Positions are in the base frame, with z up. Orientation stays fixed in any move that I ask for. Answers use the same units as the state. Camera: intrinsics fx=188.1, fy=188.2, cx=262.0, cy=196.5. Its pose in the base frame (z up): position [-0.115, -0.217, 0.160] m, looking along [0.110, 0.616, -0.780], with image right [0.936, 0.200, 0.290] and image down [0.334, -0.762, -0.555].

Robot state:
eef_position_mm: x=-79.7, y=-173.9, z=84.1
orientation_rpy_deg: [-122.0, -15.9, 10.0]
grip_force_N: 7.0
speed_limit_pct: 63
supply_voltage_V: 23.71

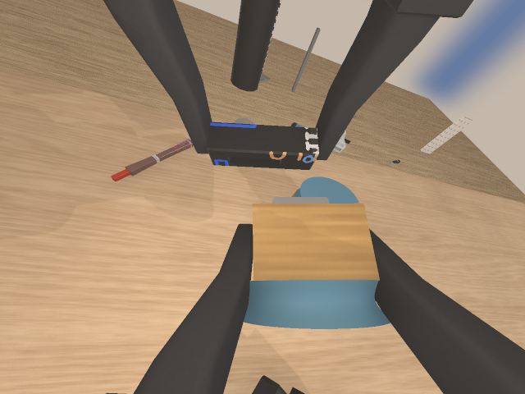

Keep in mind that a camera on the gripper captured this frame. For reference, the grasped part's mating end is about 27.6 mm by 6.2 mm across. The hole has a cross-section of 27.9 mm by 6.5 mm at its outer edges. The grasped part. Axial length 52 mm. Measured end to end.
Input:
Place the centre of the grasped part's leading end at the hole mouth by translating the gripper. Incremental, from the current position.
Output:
x=-27.9, y=13.2, z=1.3
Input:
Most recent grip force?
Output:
7.0 N
